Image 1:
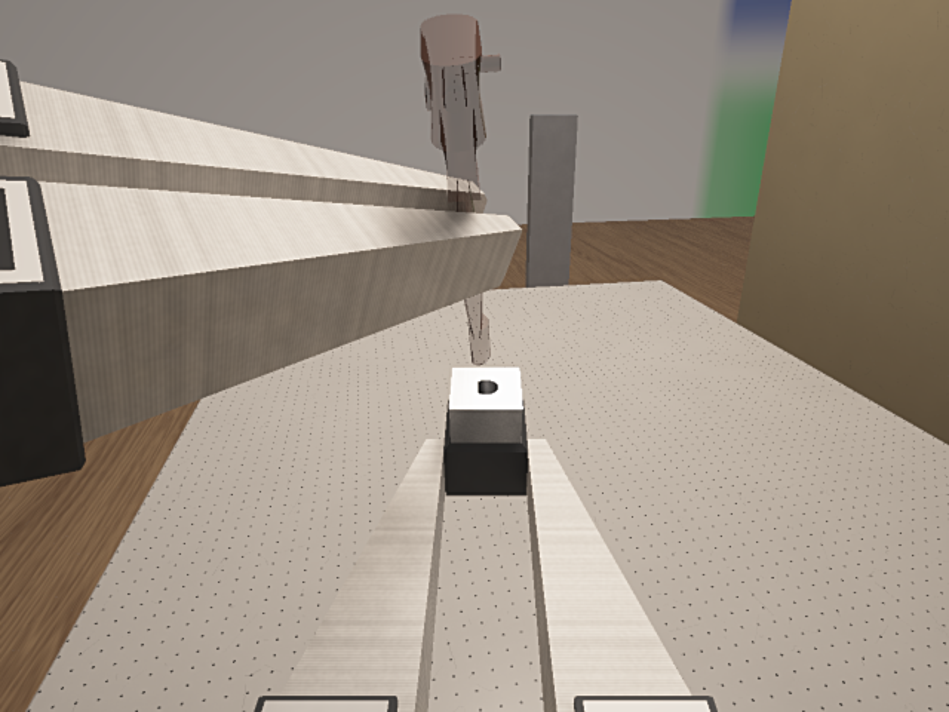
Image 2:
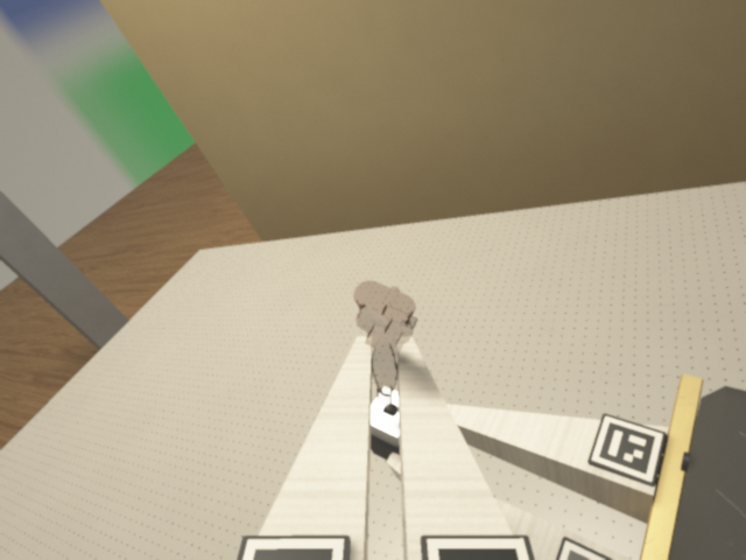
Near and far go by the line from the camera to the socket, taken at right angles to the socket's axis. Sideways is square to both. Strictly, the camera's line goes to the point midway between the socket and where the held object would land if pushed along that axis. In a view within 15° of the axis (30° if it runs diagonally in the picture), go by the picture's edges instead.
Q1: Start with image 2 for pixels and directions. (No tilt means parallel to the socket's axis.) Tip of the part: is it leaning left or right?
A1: Left.

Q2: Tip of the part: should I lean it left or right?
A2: Right.

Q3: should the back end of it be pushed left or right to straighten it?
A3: left

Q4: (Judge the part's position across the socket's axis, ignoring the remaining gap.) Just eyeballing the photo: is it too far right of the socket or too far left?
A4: It's too far left.

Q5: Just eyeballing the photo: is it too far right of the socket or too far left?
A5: It's too far left.

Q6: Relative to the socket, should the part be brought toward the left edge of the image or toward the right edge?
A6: It should be brought toward the right edge.

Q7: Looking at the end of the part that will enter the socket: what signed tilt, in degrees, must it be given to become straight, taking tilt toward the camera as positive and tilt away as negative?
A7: 16°

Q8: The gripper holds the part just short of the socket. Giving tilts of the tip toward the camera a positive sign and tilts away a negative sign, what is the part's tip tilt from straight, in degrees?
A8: -16°

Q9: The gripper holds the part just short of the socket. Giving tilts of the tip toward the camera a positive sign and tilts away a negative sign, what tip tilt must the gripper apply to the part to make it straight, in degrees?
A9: +16°

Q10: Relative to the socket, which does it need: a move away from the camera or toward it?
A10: away

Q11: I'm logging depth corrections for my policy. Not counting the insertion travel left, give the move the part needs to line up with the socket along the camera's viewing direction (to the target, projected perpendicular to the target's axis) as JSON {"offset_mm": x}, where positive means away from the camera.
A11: {"offset_mm": 1.5}

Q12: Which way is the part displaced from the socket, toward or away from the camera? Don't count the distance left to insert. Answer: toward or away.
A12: toward
